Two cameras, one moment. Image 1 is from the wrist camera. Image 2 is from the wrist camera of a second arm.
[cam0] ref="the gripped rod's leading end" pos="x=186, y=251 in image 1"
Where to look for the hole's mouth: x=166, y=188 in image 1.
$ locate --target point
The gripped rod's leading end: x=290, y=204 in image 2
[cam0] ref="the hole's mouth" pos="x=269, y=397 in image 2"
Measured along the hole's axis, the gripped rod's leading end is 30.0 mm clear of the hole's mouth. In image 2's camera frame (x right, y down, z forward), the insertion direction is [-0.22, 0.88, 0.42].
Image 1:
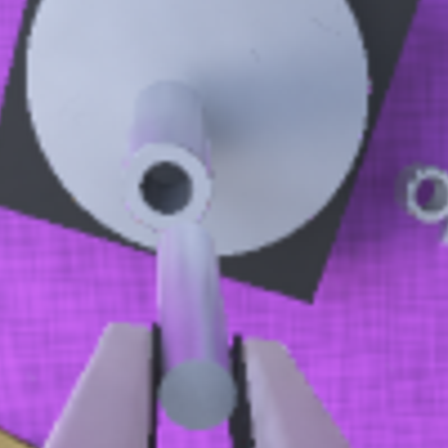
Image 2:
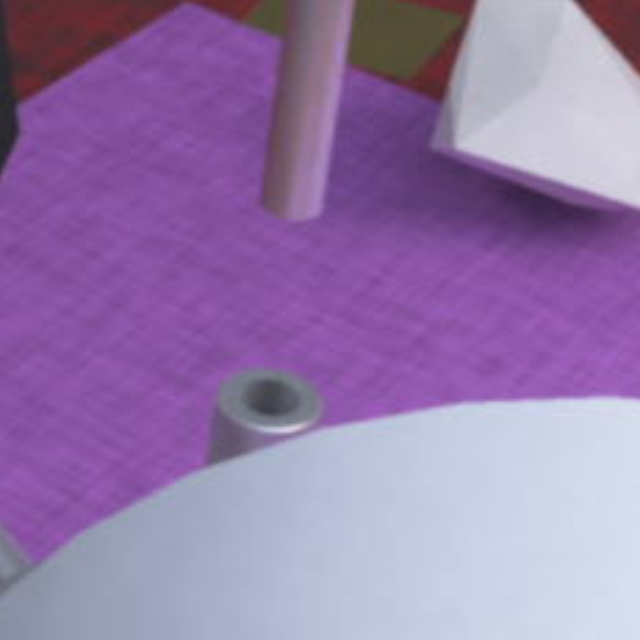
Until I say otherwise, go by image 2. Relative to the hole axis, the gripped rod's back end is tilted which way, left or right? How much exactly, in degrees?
1° left
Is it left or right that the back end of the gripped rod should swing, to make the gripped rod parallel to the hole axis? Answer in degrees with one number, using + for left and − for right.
-1
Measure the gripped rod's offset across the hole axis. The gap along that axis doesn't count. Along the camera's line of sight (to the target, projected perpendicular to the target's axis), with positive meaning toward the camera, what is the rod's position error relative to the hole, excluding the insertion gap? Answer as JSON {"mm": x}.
{"mm": -3}
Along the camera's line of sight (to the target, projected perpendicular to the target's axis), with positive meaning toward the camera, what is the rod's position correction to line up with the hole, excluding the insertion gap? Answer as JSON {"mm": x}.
{"mm": 3}
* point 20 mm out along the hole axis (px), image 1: x=165, y=222
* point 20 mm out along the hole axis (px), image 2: x=290, y=279
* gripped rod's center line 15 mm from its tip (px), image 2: x=304, y=108
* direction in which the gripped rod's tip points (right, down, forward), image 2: [-0.20, 0.89, 0.42]
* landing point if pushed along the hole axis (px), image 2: x=259, y=384
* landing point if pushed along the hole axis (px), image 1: x=186, y=198
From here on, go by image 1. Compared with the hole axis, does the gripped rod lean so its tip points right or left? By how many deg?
1° left
